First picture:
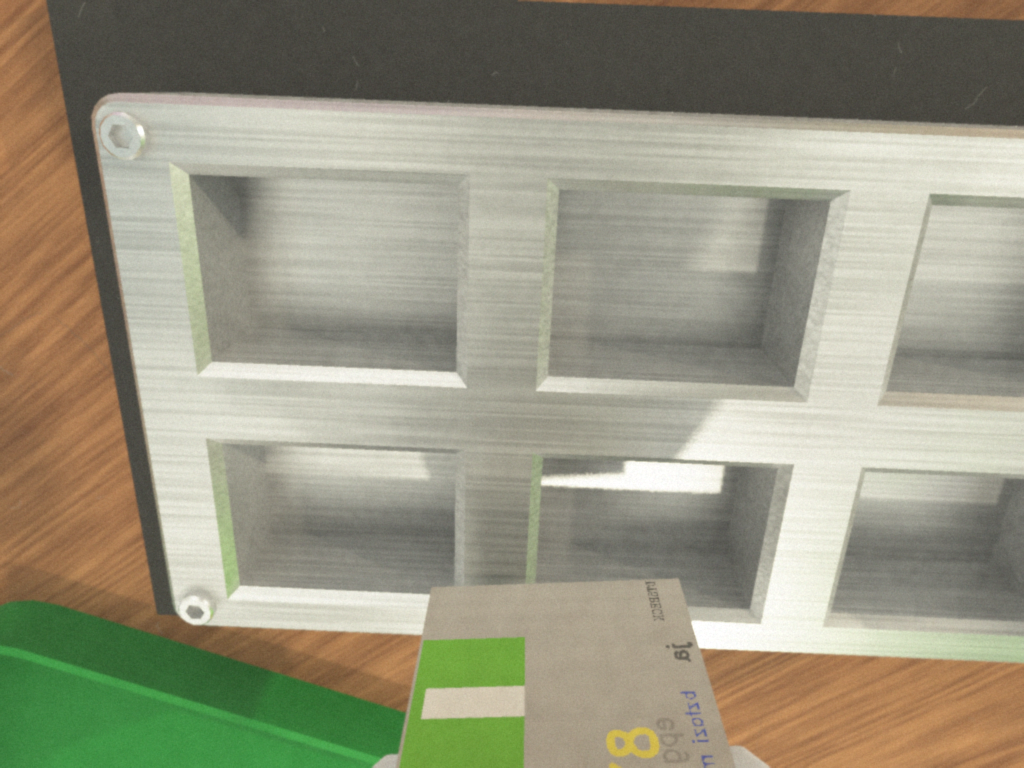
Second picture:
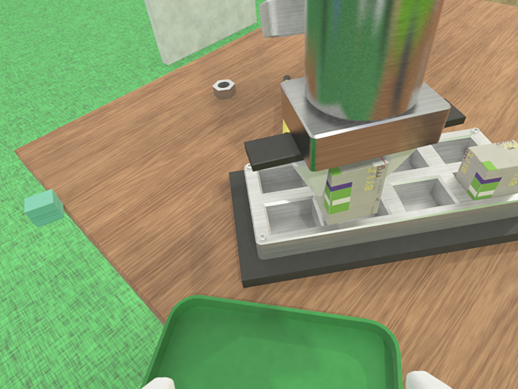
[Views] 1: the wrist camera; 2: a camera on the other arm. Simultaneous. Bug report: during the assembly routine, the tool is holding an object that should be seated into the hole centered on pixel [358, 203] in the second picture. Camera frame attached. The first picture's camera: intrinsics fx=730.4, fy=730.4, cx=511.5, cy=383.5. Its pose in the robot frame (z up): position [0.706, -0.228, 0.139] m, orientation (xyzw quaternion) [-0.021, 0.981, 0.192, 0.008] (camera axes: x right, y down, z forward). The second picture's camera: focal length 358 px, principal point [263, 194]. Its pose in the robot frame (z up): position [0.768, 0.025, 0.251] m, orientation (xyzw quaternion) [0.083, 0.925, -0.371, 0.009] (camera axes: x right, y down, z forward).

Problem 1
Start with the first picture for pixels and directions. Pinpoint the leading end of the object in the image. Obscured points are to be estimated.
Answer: [557, 651]

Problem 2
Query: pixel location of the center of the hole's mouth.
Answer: [652, 542]

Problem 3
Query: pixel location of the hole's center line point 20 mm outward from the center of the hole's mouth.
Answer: [673, 621]

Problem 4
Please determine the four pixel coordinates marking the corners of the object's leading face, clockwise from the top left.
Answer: [435, 587], [674, 579], [671, 711], [451, 717]

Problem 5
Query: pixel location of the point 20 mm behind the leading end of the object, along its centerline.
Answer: [562, 757]

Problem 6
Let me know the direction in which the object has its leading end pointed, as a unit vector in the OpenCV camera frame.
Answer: [0.02, -0.38, 0.93]

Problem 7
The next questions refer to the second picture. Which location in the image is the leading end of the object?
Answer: [344, 205]

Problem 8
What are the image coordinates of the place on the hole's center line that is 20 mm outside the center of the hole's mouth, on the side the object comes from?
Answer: [361, 185]

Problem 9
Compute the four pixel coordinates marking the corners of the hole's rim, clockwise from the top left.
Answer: [329, 194], [375, 186], [389, 213], [339, 221]

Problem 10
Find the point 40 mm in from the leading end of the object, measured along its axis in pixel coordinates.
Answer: [350, 166]

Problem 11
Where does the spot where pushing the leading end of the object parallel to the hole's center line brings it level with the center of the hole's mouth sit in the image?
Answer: [343, 218]

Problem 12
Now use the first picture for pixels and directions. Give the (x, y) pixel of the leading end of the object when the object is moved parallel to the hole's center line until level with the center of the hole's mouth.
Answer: [554, 595]

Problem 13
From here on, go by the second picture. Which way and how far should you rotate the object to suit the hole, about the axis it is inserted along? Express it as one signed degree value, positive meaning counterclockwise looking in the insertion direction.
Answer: -6°

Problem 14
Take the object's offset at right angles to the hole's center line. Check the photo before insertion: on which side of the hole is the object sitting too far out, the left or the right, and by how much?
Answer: The left, 10 mm

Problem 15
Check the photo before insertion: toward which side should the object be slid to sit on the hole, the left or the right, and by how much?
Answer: The right, 10 mm

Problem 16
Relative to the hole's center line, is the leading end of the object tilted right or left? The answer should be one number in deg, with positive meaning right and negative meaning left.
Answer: 0

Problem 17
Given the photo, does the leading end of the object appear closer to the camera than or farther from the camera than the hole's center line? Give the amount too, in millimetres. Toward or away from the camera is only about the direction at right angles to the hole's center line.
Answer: closer, 18 mm

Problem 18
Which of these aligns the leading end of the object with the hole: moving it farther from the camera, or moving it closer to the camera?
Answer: farther
